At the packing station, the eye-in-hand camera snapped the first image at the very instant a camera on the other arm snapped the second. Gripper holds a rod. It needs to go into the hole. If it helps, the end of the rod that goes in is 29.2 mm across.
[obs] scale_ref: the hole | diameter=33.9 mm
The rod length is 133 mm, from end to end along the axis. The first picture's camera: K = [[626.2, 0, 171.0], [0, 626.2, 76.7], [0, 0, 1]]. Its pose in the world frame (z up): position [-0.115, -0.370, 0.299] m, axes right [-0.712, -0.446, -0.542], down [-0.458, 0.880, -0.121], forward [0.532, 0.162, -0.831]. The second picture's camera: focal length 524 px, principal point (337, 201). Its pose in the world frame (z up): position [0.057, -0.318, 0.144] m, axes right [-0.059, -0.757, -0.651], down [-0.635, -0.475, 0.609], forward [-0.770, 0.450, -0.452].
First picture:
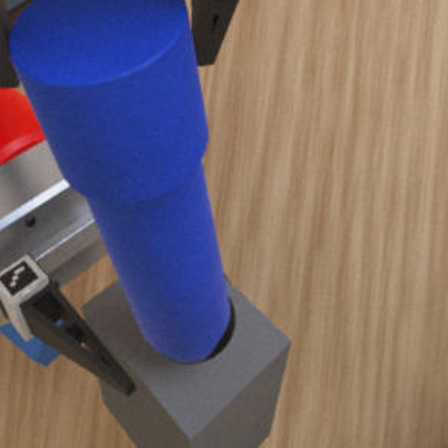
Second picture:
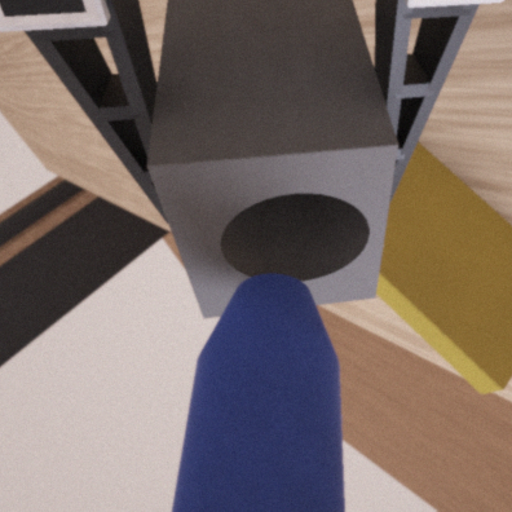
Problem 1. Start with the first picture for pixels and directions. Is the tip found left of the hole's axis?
no

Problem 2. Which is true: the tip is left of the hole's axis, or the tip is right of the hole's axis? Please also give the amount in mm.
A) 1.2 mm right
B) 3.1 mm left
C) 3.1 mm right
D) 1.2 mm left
A

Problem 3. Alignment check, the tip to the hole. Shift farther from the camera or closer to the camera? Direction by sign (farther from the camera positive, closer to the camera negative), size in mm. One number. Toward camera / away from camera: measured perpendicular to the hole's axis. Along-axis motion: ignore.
+11.0

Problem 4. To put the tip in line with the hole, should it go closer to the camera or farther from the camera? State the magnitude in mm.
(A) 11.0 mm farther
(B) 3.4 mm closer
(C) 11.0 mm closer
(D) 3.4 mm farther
A

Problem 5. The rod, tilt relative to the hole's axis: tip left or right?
right

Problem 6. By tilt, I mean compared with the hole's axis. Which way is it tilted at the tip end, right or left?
right

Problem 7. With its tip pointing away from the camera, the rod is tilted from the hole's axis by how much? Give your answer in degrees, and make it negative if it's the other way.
+1

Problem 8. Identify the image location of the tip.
(191, 335)

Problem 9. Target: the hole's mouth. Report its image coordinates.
(187, 316)

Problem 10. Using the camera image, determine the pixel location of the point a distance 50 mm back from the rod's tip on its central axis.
(166, 255)

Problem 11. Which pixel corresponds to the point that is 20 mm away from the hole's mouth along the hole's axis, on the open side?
(187, 286)

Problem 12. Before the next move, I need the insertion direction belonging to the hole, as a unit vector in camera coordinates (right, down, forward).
[0.02, 0.74, 0.67]

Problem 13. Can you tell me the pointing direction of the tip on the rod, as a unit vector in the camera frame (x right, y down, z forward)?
[0.16, 0.73, 0.67]

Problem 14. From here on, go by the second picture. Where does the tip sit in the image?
(273, 296)

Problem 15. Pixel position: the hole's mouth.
(296, 242)

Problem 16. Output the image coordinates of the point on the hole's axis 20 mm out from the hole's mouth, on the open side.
(305, 321)

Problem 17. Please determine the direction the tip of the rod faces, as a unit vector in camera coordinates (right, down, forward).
[-0.03, -0.71, 0.70]

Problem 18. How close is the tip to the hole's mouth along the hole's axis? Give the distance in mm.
8.0 mm

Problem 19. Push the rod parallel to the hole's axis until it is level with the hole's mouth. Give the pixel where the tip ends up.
(271, 267)

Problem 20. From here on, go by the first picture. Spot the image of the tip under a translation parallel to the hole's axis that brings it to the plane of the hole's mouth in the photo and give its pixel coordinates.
(191, 347)
